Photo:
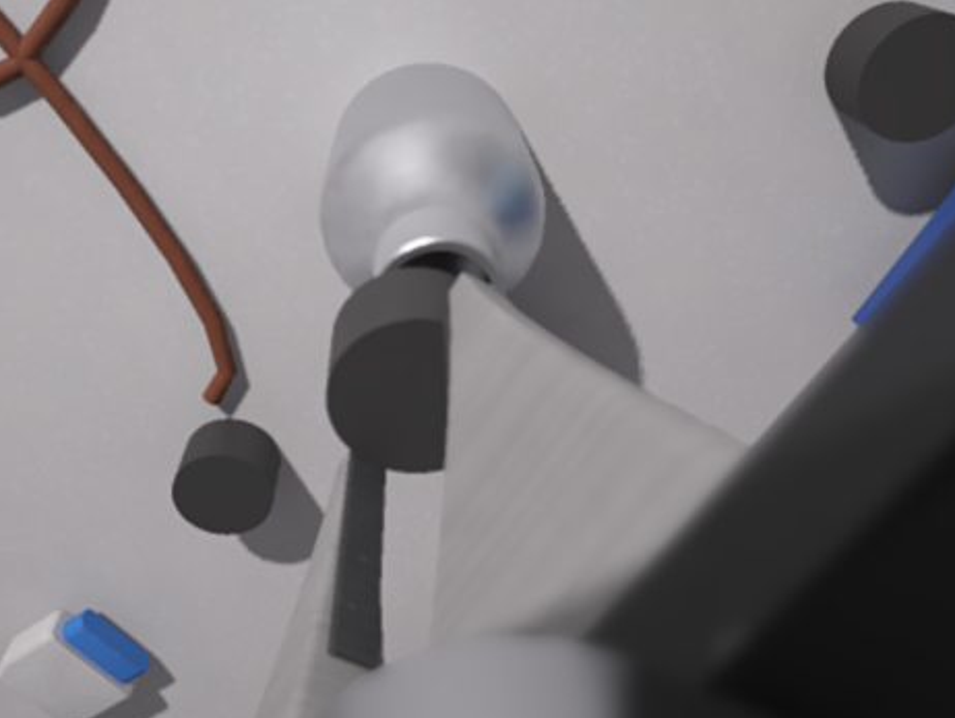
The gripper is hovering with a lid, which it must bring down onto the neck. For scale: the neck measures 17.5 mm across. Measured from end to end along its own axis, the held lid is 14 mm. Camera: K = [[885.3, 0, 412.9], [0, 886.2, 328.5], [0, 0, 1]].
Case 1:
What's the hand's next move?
Move the lid 3.6 mm right and 4.7 mm towards the camera. Then slide it straight on.
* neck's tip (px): (439, 300)
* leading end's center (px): (414, 341)
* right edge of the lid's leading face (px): (496, 336)
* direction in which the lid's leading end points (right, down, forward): [-0.03, -0.48, 0.88]
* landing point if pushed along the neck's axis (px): (414, 333)
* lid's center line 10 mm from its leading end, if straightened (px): (415, 381)
